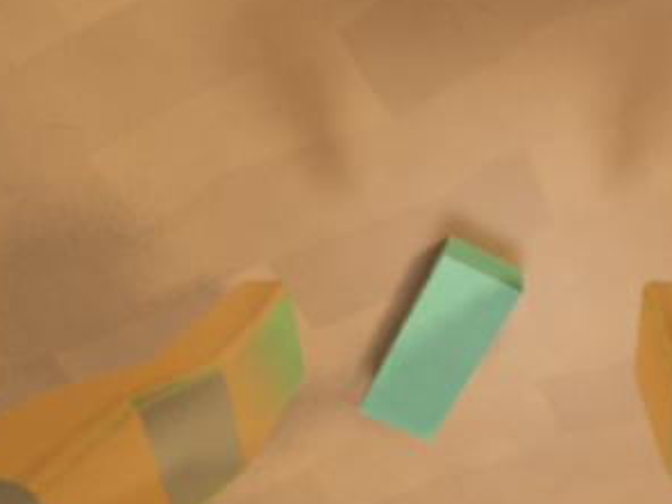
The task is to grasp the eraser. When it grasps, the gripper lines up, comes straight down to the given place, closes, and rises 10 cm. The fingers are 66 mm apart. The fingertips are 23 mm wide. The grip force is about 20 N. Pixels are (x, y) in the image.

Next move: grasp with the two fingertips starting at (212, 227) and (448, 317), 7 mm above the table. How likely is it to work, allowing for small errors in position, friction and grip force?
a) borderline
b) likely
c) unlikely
c
